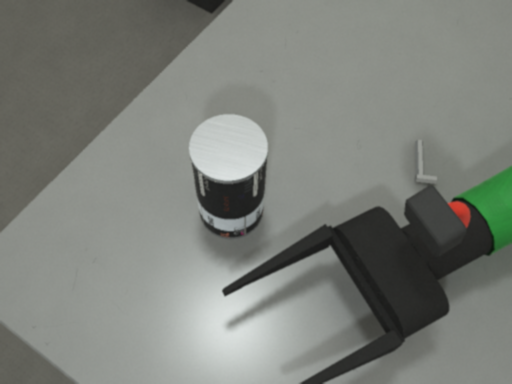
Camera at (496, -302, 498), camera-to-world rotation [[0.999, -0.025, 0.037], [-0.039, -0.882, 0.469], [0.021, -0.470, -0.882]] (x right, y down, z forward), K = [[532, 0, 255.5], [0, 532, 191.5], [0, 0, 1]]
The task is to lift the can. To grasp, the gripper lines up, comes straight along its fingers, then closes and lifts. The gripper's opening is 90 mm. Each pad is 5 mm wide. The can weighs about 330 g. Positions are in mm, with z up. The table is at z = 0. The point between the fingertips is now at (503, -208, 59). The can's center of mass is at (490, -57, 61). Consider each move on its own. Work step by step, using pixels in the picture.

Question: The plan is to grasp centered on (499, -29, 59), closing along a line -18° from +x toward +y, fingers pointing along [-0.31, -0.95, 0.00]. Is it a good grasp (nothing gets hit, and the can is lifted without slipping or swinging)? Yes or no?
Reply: Open fingertips: (195, 145) and (284, 168)
Their height above the table: 59 mm
Way in: clear.
The fingers overlap it by 3 mm from their tips.
They only catch its edge, so the first finger pushes it aside.
Answer: No

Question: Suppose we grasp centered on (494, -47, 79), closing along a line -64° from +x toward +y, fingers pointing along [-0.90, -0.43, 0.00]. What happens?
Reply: Open fingertips: (212, 126) and (256, 201)
Their height above the table: 79 mm
Way in: clear.
The fingers overlap it by 25 mm from their tips.
Width at the pads: 62 mm
Once gripped, the pads press on it about 15° from head-on.
Weight: about 330 g
Center of mass: (230, 181)
The pads can hold that.
Answer: It's held firmly, and lifts cleanly.
